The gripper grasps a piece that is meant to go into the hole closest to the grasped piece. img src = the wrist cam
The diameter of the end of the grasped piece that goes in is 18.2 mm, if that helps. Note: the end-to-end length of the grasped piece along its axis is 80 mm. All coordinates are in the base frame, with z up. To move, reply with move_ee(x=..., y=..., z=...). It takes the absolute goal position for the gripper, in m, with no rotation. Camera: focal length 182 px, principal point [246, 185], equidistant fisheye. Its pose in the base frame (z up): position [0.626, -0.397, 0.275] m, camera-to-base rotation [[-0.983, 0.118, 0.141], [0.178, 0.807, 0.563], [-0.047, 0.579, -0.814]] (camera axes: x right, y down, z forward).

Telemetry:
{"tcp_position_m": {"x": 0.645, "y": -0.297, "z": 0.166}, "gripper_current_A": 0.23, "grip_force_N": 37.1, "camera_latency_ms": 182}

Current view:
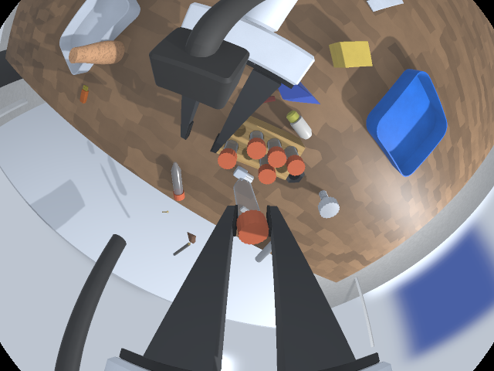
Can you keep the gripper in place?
move_ee(x=0.645, y=-0.297, z=0.166)
